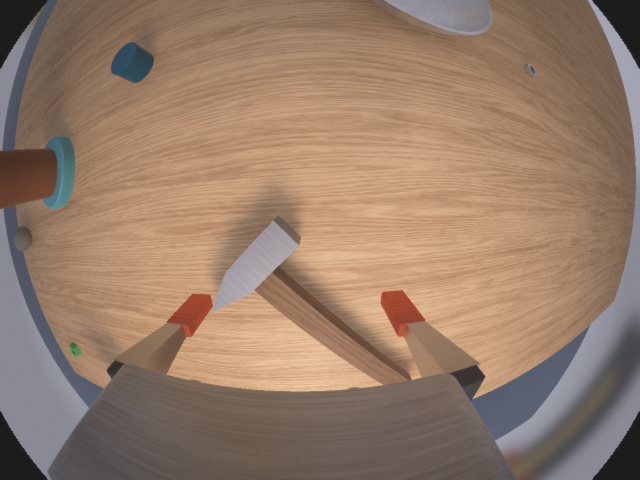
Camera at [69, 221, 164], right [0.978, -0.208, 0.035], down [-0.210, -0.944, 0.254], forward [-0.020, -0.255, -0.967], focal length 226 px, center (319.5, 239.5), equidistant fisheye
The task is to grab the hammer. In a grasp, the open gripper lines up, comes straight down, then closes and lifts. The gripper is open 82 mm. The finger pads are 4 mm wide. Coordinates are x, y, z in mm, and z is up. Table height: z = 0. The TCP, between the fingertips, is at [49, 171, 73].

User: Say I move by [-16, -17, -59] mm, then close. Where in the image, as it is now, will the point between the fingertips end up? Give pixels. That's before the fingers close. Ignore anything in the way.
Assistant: [284, 284]

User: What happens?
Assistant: A finger hits the hammer on the way in.
